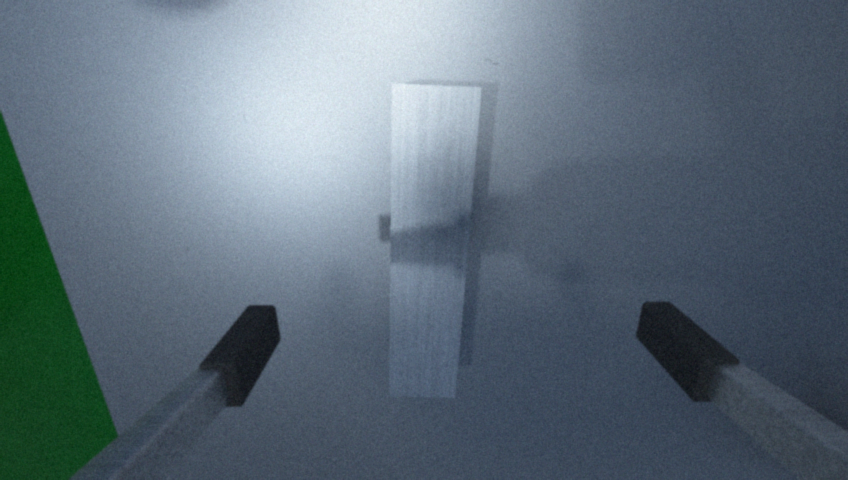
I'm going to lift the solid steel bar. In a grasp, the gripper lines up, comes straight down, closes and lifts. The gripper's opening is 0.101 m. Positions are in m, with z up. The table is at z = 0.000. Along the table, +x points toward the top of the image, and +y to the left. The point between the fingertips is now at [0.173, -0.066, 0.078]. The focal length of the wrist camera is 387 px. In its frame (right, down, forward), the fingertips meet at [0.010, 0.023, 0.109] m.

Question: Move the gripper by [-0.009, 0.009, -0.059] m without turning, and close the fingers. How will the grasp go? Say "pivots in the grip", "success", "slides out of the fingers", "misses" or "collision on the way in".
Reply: success
